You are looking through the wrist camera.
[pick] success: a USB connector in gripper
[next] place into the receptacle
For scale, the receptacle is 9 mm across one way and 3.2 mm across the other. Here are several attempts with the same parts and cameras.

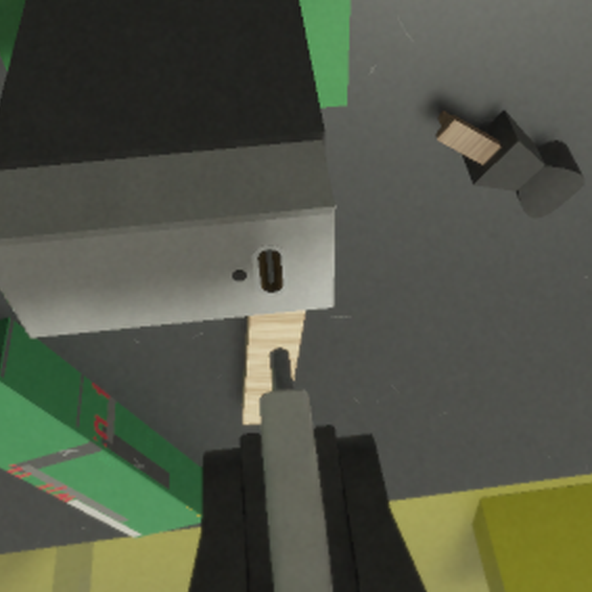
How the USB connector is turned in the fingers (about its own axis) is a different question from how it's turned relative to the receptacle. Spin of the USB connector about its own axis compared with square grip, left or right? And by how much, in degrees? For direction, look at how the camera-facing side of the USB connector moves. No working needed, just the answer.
0°
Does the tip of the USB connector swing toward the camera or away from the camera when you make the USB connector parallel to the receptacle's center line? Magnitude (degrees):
0°
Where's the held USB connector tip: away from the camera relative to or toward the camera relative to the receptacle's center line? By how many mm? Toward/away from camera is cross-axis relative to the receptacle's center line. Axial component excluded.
0 mm

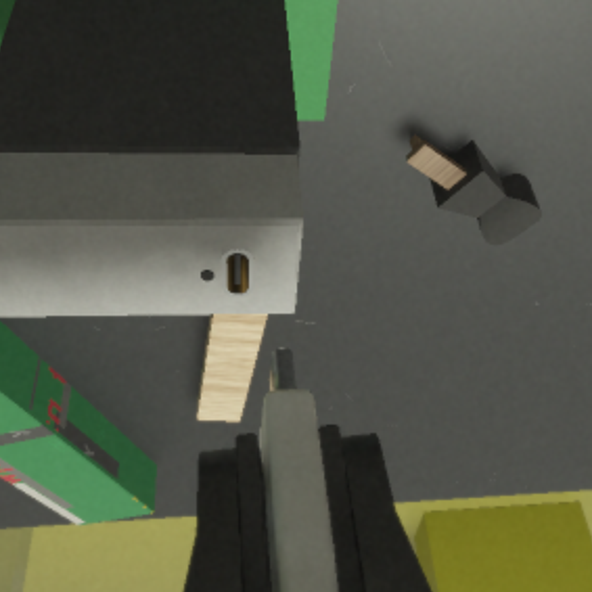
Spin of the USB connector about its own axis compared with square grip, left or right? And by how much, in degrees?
7° right
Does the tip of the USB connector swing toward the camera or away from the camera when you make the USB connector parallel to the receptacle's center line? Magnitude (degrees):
0°
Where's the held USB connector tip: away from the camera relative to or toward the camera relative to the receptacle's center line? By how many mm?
4 mm toward

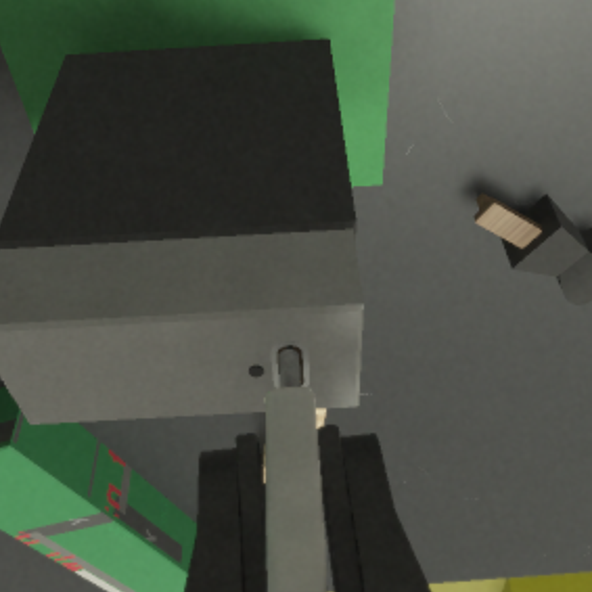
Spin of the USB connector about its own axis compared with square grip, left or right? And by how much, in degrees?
0°
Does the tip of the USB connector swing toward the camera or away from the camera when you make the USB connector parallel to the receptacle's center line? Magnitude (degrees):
0°
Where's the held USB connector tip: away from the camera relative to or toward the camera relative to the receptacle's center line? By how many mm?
0 mm
